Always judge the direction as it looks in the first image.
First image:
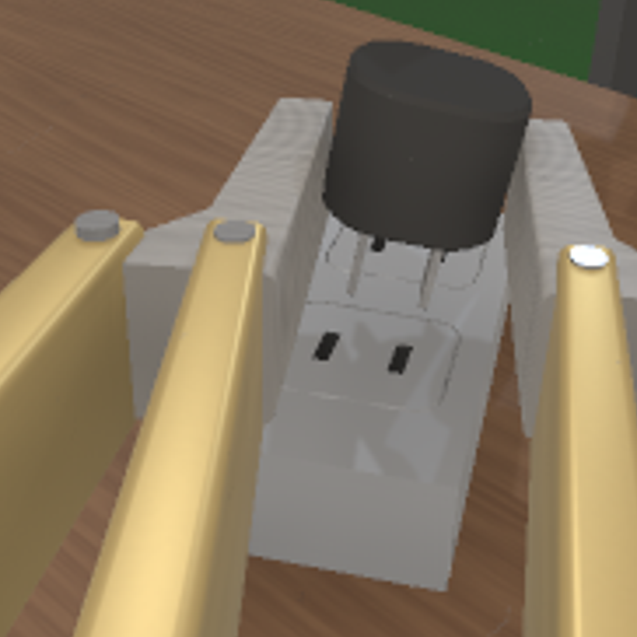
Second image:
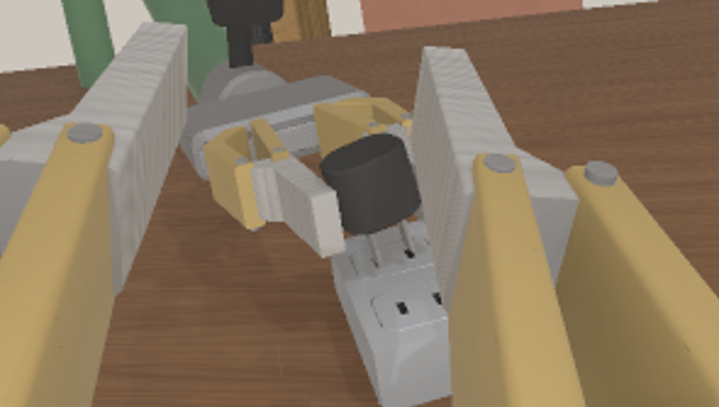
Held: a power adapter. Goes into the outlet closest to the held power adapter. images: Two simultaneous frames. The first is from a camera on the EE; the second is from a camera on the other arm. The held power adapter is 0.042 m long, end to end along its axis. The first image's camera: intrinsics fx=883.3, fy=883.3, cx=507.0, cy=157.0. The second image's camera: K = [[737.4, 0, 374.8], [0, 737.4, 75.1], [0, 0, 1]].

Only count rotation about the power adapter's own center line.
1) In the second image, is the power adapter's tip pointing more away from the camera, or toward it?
Away
